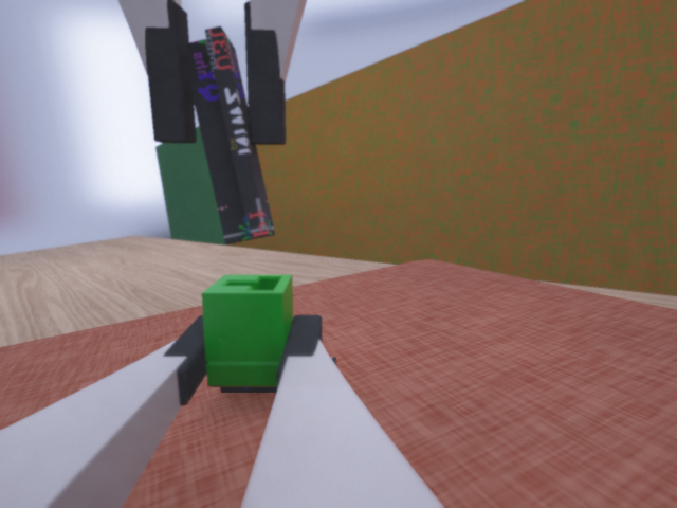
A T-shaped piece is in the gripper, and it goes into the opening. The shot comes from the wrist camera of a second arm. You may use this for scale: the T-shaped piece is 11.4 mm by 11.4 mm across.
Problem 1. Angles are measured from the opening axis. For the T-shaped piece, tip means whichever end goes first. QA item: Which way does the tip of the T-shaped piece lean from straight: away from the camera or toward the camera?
The tip leans 9° toward the camera.

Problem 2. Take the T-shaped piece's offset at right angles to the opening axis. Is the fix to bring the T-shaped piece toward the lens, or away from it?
Toward the lens, 2 mm.

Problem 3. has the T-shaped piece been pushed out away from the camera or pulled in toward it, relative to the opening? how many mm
pushed out away from the camera, 2 mm

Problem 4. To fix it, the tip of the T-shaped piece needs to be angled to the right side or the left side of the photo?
It needs to be angled to the left side.

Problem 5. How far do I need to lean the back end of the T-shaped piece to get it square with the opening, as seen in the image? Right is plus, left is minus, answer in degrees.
10°

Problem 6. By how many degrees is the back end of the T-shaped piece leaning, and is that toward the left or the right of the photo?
10°, toward the left.
